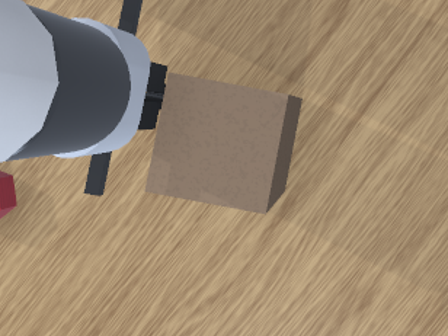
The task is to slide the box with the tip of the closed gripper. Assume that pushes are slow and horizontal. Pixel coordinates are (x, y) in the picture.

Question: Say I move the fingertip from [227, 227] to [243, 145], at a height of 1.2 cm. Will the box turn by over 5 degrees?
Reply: No
